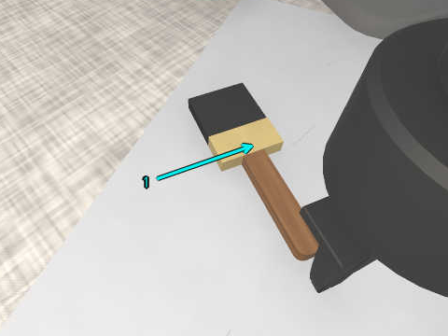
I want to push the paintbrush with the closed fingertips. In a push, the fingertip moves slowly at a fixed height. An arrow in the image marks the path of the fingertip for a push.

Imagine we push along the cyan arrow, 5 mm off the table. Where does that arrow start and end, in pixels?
From (158, 178) to (251, 146)

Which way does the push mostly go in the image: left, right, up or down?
right

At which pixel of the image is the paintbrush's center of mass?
(247, 147)

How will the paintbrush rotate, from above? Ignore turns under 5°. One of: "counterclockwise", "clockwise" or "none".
none
